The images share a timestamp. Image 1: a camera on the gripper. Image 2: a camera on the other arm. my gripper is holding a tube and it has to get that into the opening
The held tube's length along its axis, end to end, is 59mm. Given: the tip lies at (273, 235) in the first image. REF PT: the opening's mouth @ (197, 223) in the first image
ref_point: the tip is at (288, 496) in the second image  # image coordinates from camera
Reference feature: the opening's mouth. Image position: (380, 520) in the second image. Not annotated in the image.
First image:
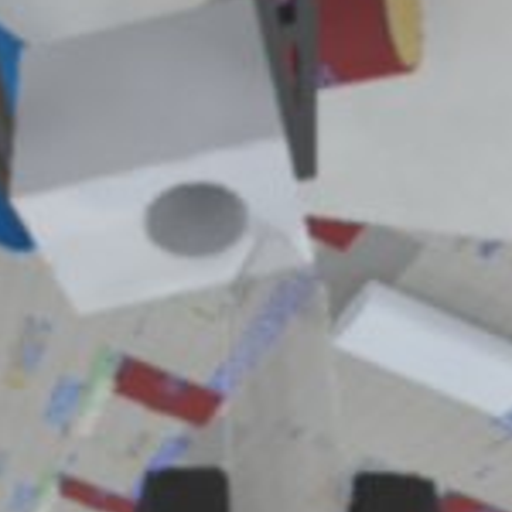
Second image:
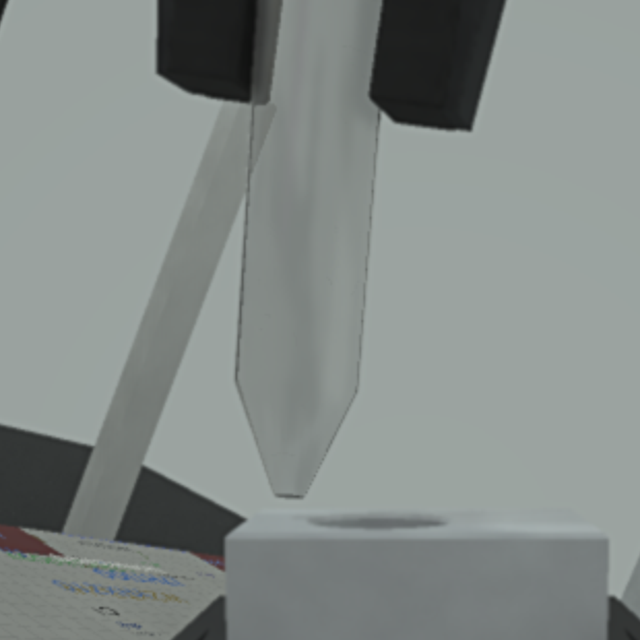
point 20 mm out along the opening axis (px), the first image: (207, 317)
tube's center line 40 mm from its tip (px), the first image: (284, 442)
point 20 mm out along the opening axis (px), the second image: (379, 356)
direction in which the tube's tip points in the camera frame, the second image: [-0.09, 0.98, 0.17]
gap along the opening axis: 0.27 cm
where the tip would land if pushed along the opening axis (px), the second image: (289, 517)
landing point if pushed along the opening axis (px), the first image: (271, 223)
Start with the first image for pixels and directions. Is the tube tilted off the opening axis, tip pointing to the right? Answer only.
yes
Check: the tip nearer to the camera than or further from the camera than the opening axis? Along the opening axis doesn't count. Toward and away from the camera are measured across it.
further
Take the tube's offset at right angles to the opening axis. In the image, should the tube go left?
Yes
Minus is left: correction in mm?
-12.0 mm
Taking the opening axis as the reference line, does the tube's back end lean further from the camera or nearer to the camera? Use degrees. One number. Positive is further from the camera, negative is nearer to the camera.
-1.2
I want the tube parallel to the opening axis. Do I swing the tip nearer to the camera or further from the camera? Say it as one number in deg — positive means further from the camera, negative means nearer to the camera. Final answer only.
-1.2
